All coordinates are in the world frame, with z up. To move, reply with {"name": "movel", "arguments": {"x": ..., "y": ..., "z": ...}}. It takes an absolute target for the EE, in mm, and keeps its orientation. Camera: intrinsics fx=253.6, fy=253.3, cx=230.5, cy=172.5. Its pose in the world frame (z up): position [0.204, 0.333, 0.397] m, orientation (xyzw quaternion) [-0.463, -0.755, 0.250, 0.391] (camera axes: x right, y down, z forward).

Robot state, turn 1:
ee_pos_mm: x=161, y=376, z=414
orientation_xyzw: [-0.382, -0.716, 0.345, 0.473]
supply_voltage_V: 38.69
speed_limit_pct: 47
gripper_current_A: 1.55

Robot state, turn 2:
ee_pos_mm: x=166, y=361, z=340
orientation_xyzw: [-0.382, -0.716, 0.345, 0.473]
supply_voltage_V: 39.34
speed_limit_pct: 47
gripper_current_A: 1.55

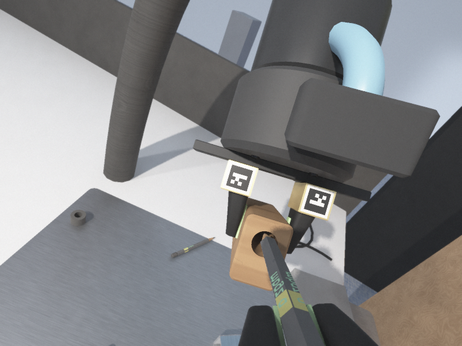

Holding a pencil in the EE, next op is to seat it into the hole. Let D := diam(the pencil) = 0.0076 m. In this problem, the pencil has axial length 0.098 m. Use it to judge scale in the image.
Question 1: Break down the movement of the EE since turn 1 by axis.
x=5, y=-15, z=-74
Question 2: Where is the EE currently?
x=166, y=361, z=340
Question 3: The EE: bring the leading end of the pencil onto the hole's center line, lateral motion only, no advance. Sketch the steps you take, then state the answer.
Now at x=166, y=361, z=340
Move by x=3, y=3, z=-4
x: 166 + 3 = 169
y: 361 + 3 = 364
z: 340 - 4 = 336
=> {"name": "movel", "arguments": {"x": 169, "y": 364, "z": 336}}
